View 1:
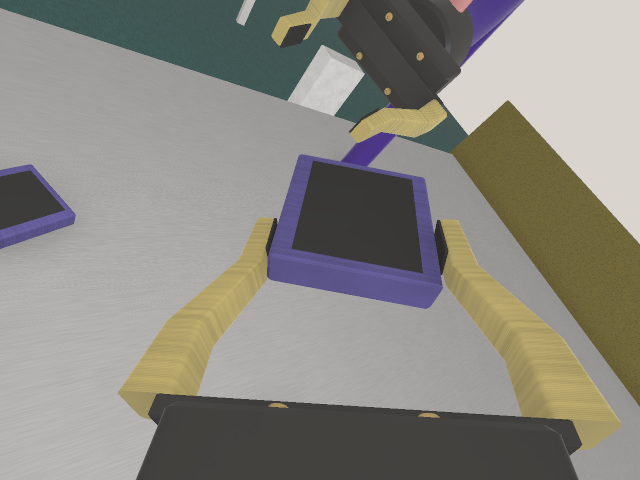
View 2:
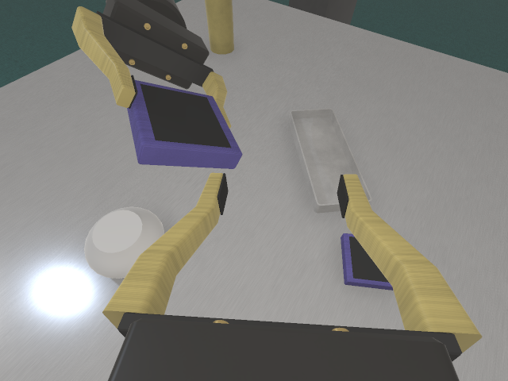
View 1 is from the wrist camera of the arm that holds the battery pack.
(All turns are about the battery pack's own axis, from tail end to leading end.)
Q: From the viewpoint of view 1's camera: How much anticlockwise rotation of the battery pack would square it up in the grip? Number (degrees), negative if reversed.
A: 12
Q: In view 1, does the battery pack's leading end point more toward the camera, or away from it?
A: away
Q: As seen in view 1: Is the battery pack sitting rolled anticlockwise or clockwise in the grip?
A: clockwise
